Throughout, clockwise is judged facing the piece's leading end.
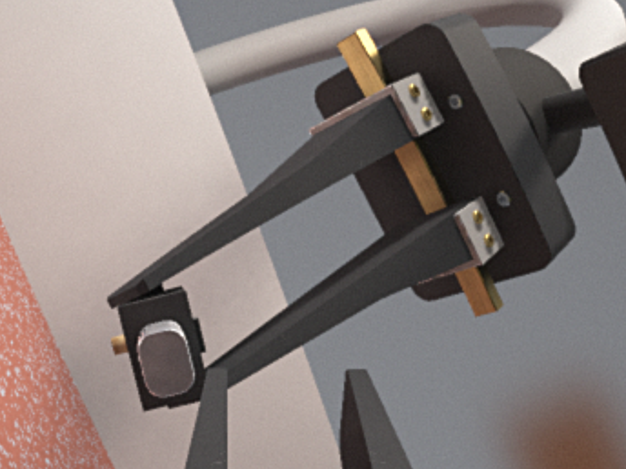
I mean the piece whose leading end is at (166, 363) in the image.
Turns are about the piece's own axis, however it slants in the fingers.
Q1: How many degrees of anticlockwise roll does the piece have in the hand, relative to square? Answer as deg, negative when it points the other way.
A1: -15.7
